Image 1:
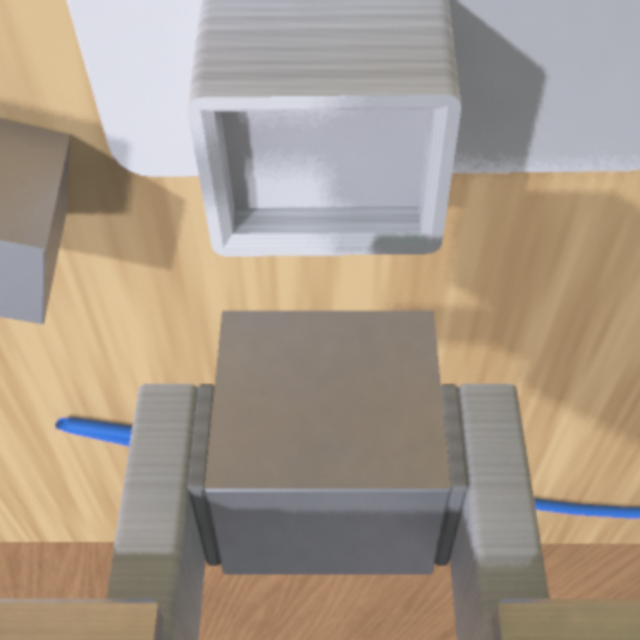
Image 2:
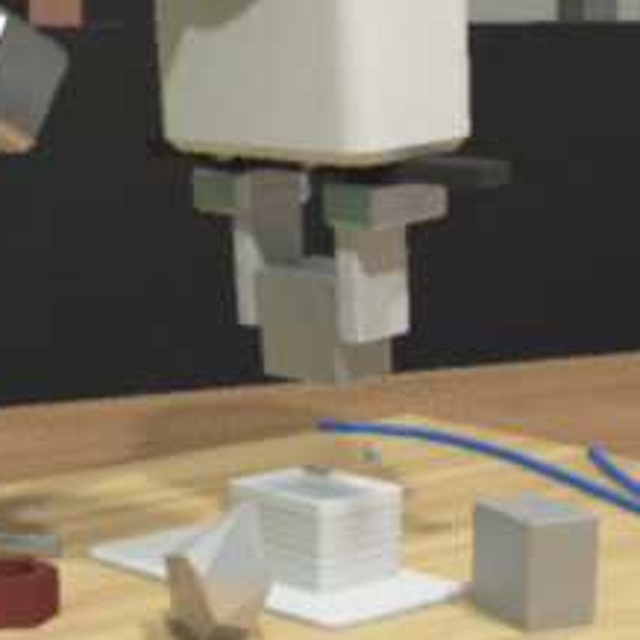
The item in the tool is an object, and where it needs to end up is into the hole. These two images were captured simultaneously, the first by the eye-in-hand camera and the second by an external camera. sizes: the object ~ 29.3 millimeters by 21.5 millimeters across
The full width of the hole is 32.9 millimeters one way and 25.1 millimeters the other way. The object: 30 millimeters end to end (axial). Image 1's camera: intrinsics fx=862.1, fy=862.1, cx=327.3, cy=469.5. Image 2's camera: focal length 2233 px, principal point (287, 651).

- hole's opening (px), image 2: (314, 484)
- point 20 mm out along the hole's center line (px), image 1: (325, 278)
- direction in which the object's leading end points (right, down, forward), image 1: [0.00, -0.82, 0.57]
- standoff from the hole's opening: 31 mm
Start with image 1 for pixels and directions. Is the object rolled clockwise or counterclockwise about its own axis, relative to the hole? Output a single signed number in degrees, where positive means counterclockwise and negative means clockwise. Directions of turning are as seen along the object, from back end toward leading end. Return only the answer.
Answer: -1
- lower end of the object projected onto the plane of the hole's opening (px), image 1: (327, 208)
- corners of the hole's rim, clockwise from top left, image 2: (242, 481), (306, 468), (386, 486), (323, 500)
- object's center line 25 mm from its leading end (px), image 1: (327, 503)
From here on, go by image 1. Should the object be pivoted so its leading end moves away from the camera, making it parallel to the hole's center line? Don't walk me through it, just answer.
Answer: no
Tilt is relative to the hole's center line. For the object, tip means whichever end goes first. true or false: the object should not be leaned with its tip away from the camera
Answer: true
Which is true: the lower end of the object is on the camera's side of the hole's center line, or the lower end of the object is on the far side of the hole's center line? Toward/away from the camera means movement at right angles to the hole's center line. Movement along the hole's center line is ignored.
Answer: far side
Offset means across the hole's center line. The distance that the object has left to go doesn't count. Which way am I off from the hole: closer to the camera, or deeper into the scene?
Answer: Deeper into the scene.
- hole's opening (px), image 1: (325, 183)
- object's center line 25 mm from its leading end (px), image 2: (322, 284)
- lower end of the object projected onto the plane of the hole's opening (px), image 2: (326, 481)
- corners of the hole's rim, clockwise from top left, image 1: (213, 119), (434, 116), (421, 239), (232, 241)
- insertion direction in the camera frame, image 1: [0.00, -0.87, 0.49]
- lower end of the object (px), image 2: (327, 372)
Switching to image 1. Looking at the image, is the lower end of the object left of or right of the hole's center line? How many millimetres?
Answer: 0 mm
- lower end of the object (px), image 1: (327, 361)
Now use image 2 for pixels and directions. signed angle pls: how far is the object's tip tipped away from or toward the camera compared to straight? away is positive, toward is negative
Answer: +4°
